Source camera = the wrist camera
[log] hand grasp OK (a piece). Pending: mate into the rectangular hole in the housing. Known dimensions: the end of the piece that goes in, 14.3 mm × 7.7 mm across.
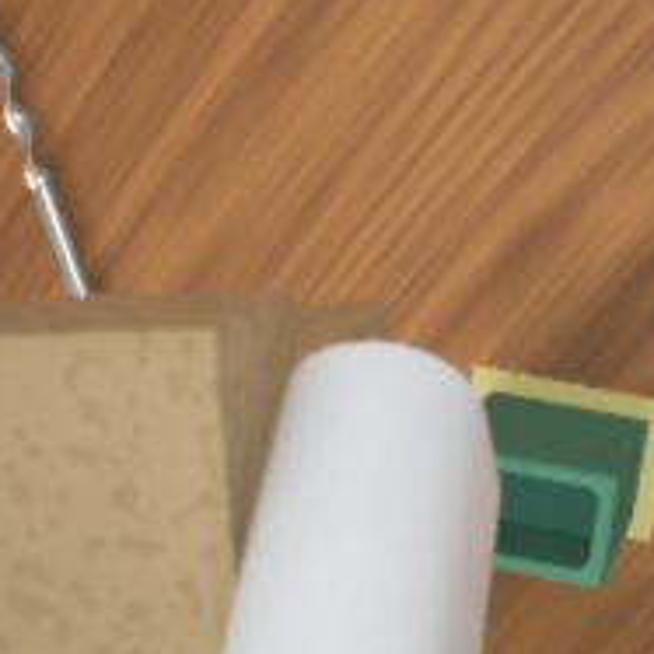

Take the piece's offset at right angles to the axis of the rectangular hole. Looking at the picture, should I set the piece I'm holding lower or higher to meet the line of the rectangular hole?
lower
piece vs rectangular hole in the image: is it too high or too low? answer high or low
high
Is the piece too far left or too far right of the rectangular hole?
left
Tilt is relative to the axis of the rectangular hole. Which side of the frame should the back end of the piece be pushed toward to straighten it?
Left
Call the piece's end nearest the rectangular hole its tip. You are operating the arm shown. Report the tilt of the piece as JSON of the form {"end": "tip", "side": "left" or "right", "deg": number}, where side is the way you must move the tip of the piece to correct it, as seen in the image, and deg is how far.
{"end": "tip", "side": "right", "deg": 3}
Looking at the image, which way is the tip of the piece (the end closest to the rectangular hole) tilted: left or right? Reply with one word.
left
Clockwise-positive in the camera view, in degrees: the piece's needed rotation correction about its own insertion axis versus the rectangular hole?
11°
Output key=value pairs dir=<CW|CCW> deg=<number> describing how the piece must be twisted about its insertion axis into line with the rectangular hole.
dir=CW deg=11
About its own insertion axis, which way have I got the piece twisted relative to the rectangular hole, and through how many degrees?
Counterclockwise, through 11 degrees.
